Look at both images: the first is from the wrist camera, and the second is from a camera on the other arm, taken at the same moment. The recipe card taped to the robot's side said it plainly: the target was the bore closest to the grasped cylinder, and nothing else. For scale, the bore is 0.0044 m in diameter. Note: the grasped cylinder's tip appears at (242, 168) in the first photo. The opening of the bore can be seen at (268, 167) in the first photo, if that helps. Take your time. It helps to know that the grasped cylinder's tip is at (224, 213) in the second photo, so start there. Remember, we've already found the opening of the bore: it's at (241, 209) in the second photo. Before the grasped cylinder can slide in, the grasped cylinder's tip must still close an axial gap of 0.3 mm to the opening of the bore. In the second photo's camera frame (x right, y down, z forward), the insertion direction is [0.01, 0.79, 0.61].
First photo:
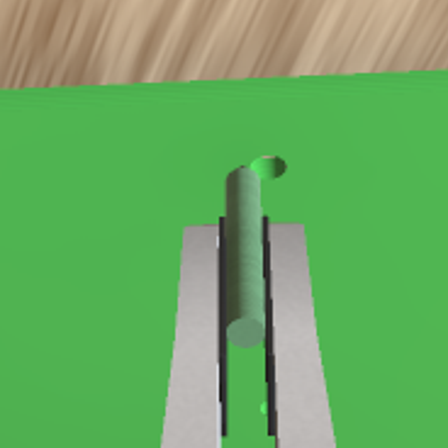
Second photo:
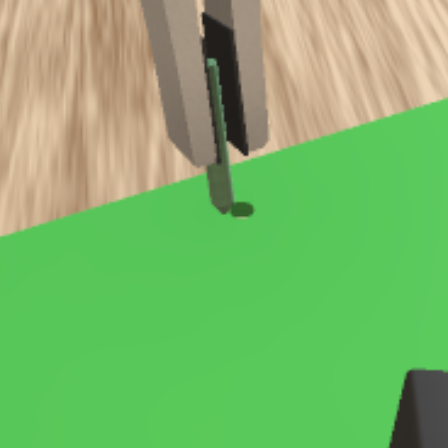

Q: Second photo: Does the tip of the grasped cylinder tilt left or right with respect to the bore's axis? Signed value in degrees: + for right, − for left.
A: +6.0

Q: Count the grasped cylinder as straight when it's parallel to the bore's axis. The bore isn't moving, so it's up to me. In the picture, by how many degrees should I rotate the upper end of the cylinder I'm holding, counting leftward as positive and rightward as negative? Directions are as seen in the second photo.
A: -6.0°

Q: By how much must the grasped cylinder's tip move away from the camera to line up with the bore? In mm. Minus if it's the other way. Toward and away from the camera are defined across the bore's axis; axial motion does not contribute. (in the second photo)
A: +1.1

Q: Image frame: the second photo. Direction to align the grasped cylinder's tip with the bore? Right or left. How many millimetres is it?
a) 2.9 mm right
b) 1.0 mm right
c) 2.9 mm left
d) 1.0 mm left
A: a

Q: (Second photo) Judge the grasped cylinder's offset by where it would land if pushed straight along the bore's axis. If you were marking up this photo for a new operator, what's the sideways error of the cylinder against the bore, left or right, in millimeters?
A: Left, 2.9 mm

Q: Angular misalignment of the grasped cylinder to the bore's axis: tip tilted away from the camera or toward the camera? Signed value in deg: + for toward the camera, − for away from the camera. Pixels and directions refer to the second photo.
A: +11.2

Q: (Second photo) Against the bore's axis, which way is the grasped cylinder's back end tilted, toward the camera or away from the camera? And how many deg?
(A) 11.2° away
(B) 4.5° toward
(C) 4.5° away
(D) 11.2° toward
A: A
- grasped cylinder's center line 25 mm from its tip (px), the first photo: (245, 316)
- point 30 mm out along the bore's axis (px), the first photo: (280, 391)
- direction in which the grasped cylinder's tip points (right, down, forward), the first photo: [-0.02, -0.46, 0.89]
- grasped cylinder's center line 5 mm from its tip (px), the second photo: (220, 187)
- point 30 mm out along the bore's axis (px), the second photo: (240, 60)
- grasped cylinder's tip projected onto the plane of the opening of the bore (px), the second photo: (224, 214)
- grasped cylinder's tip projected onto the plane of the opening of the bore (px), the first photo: (242, 167)
